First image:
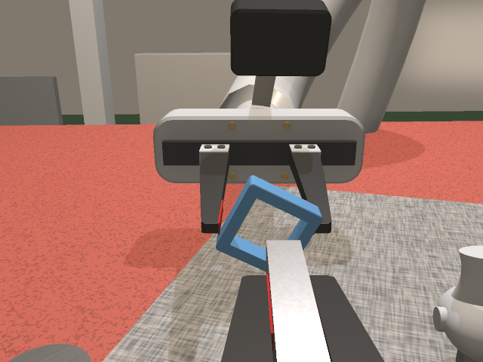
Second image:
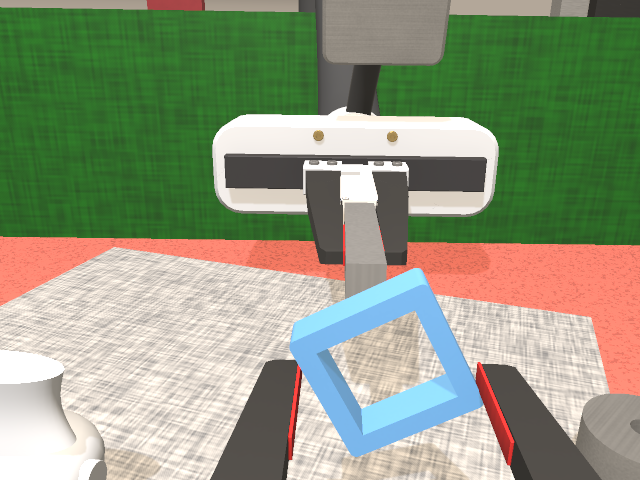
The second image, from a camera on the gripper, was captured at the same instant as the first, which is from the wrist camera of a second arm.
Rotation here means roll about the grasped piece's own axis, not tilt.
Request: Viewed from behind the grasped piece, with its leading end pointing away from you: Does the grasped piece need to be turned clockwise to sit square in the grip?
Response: yes
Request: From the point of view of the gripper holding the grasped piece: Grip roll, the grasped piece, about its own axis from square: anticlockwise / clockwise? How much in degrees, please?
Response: 27.3° anticlockwise
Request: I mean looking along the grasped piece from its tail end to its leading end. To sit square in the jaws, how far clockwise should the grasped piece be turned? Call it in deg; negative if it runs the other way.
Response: 27.3
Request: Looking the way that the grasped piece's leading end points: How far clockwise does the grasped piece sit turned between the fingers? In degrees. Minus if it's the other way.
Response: -27.3
